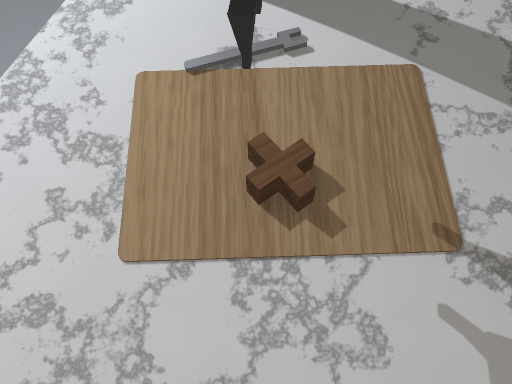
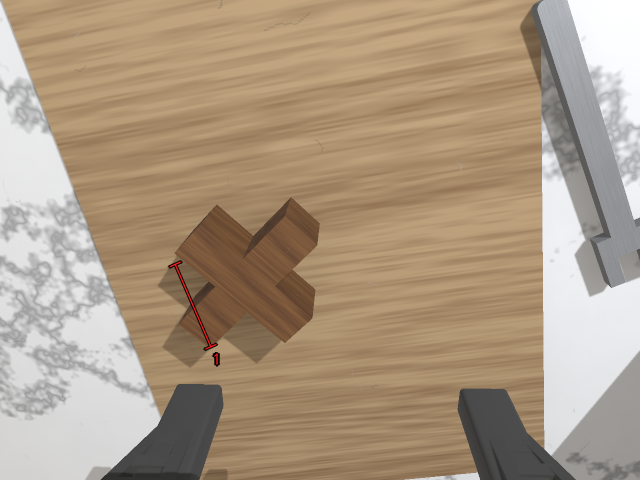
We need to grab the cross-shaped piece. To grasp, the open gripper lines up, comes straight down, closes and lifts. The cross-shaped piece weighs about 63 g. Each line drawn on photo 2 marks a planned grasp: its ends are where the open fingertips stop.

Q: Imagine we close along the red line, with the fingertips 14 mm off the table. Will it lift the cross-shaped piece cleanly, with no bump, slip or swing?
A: No.
